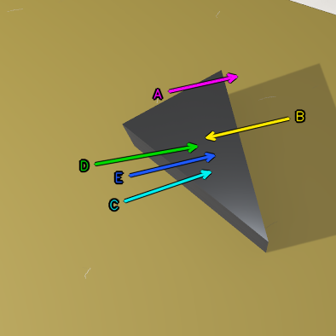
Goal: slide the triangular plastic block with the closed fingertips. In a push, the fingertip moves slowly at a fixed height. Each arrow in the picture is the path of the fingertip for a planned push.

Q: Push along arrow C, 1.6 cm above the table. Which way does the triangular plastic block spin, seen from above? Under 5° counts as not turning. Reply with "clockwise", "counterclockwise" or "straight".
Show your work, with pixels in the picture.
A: The push goes from (125, 201) to (209, 172).
In the picture, it goes mostly right.
The center of mass is at (204, 151).
The push's line passes below the center of mass.
Pushing right, below the center of mass, turns it counterclockwise.
Answer: counterclockwise
